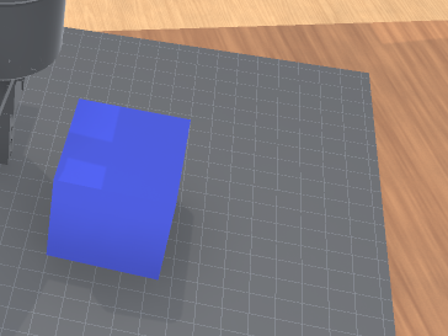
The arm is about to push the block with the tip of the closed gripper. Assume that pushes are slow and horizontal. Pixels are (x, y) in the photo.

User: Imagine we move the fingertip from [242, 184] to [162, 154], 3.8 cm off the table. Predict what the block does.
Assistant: It slides, and turns counterclockwise by about 15° (seen from above).
